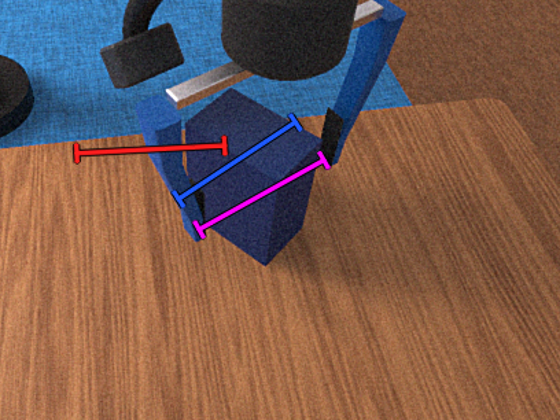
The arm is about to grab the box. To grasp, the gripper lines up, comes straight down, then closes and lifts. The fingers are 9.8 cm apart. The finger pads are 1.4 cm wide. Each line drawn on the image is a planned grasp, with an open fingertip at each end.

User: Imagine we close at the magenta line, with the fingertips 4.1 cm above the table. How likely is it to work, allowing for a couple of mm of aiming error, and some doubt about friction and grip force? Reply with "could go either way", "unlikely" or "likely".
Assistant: likely
